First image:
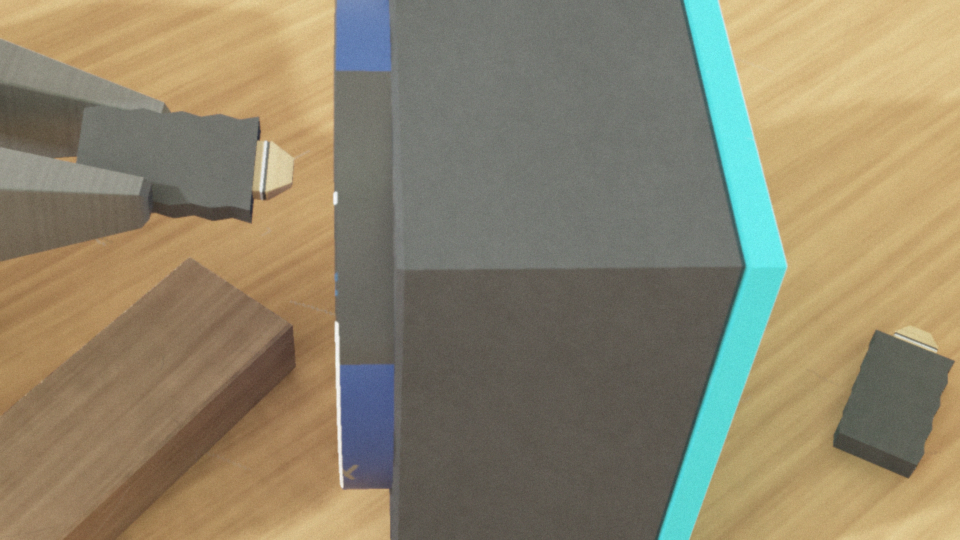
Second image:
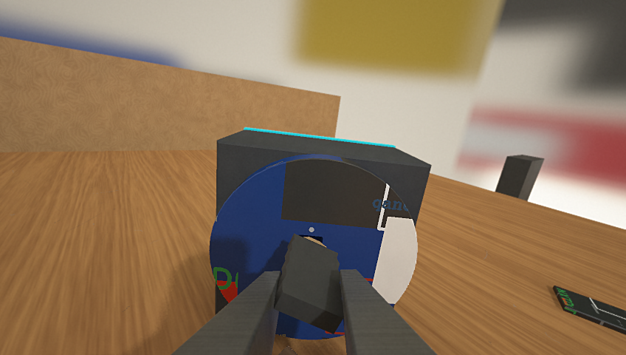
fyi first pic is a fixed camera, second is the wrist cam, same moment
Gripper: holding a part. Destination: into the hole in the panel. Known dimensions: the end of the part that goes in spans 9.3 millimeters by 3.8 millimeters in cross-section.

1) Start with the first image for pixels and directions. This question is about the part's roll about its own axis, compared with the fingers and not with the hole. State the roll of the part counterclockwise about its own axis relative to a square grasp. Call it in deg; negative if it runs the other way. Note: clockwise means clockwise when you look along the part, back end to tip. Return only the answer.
-28.2
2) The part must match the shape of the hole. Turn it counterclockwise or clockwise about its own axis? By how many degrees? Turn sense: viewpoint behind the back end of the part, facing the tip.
18.4° counterclockwise
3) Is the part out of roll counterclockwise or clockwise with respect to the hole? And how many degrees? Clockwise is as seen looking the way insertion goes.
18.4° clockwise
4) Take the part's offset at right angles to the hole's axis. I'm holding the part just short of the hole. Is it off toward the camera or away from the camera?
It's off toward the camera.
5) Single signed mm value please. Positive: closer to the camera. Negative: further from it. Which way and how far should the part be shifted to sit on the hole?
-4
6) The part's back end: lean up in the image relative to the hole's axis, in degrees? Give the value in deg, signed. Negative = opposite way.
4.2
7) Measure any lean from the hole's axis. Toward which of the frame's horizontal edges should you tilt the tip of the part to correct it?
Toward the top edge
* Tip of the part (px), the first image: [292, 172]
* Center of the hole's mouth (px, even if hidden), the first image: [338, 187]
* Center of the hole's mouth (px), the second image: [310, 240]
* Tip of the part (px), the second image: [313, 241]
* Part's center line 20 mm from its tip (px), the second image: [311, 274]
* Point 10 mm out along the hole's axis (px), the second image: [310, 255]
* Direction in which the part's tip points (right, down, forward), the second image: [0.03, -0.23, 0.97]
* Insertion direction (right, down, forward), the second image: [-0.02, -0.28, 0.96]
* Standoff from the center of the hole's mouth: 7 mm
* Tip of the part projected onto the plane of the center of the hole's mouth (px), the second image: [312, 231]
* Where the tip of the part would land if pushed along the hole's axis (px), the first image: [338, 172]
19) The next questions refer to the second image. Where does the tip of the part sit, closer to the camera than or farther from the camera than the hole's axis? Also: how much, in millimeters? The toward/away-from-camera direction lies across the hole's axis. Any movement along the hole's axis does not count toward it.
4 mm closer
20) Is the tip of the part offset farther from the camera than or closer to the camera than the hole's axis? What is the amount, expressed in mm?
4 mm closer
